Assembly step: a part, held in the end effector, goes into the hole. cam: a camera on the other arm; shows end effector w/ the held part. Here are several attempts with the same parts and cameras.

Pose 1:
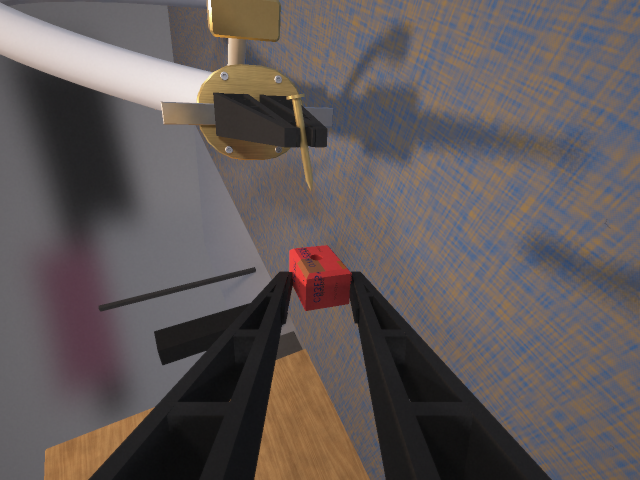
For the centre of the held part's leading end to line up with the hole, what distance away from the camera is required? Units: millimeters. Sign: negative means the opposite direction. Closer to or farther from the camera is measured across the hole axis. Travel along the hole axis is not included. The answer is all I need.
1

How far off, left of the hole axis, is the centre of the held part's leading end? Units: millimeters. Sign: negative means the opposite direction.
3
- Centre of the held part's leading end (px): [311, 190]
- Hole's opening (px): [316, 257]

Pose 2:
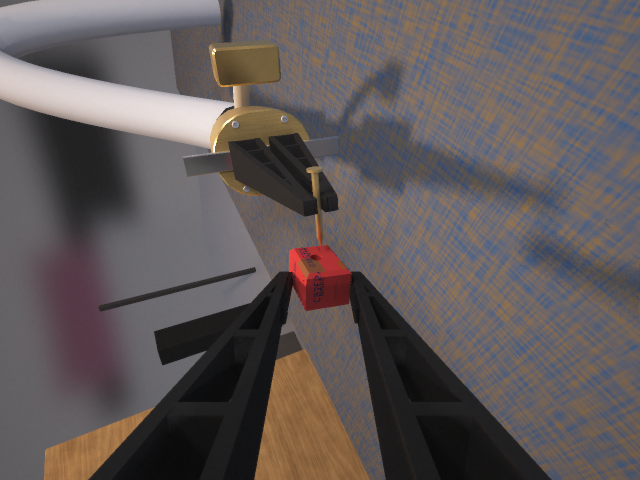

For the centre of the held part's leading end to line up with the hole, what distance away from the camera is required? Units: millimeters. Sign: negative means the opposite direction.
-7

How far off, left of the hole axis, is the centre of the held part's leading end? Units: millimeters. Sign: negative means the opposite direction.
-2
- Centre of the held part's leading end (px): [320, 245]
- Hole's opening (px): [316, 257]

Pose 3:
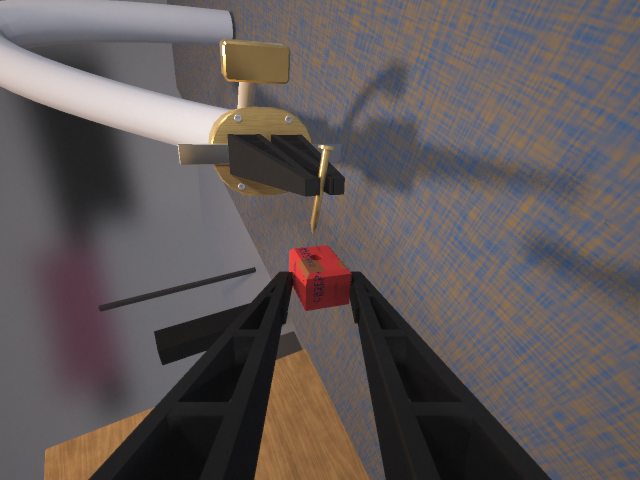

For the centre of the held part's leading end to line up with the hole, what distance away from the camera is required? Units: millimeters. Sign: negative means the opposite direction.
3

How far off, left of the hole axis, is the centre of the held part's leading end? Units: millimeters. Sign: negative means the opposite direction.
2
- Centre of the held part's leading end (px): [312, 234]
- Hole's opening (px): [316, 257]

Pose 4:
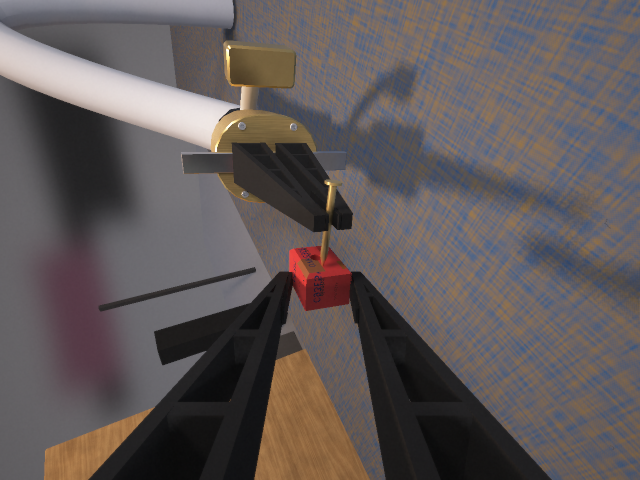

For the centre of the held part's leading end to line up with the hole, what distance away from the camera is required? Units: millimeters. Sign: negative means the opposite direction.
8

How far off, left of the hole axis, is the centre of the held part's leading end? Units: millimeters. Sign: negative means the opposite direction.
-3
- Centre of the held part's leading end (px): [322, 266]
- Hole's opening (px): [316, 257]

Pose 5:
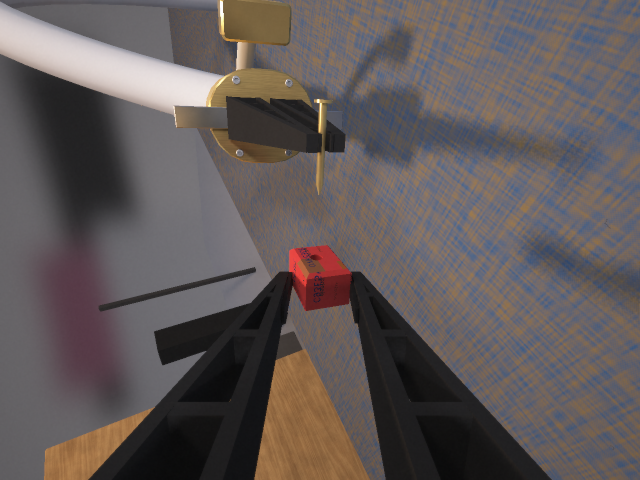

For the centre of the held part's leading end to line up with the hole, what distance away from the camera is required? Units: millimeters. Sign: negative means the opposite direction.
0

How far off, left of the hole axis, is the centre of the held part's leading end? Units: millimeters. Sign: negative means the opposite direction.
0
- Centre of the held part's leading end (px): [319, 195]
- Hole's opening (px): [316, 257]

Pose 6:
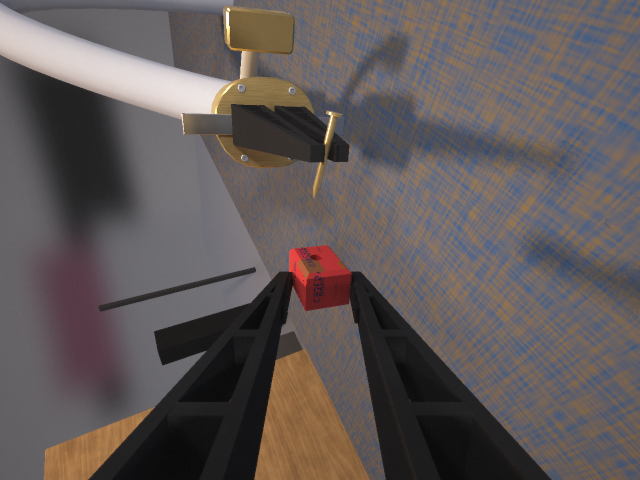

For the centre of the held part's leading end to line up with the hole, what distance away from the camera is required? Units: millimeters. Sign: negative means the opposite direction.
-7

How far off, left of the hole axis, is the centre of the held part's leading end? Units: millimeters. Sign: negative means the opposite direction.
2
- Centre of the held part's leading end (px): [313, 198]
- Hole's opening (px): [316, 257]

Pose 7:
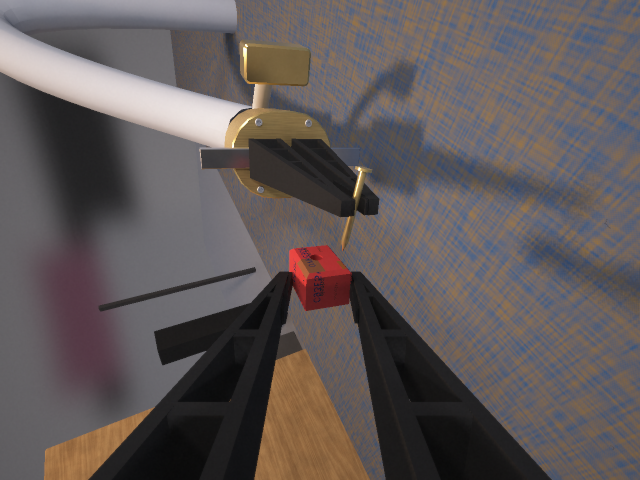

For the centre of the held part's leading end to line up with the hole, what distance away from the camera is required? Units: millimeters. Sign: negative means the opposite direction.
3

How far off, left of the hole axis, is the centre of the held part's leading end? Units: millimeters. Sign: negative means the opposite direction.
-11
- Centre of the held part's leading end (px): [342, 251]
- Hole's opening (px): [316, 257]

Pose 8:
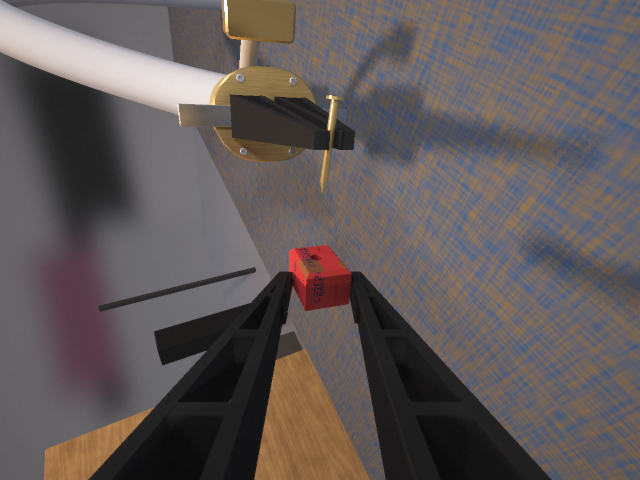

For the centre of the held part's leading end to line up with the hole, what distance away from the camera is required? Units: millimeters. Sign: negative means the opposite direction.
1

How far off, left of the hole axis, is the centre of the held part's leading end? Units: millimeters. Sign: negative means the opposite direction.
-1
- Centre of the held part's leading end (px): [322, 192]
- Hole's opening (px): [316, 257]
